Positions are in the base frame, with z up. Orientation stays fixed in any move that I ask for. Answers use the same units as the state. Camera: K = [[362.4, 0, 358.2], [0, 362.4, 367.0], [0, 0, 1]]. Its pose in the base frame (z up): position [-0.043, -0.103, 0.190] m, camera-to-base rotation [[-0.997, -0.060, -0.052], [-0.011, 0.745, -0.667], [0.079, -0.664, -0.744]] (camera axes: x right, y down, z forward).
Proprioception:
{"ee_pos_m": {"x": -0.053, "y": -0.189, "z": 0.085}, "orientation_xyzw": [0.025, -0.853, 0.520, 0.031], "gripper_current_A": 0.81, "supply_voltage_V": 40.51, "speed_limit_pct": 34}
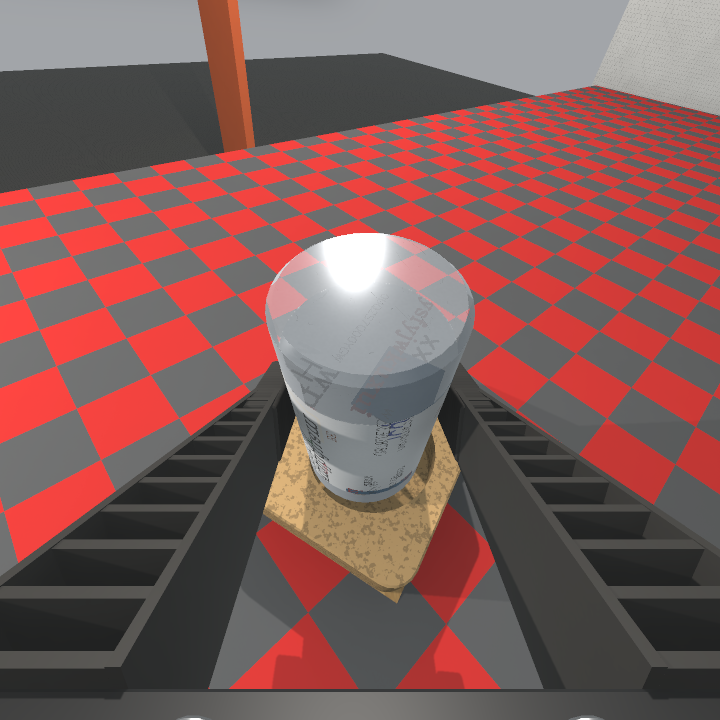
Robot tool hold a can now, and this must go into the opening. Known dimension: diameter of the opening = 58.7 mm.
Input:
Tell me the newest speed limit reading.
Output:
34%
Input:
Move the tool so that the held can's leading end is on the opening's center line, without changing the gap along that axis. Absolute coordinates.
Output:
{"x": -0.056, "y": -0.189, "z": 0.085}
